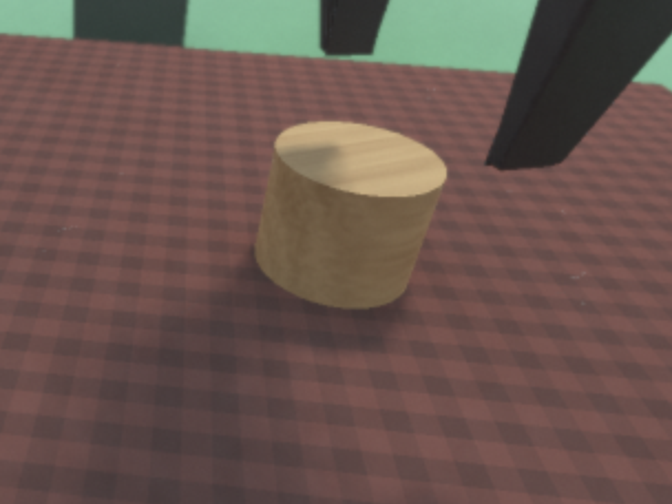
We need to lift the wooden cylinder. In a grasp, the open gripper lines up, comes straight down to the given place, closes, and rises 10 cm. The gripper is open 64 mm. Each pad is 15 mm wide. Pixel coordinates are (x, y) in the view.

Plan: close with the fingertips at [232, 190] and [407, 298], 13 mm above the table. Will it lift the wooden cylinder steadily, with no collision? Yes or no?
Yes
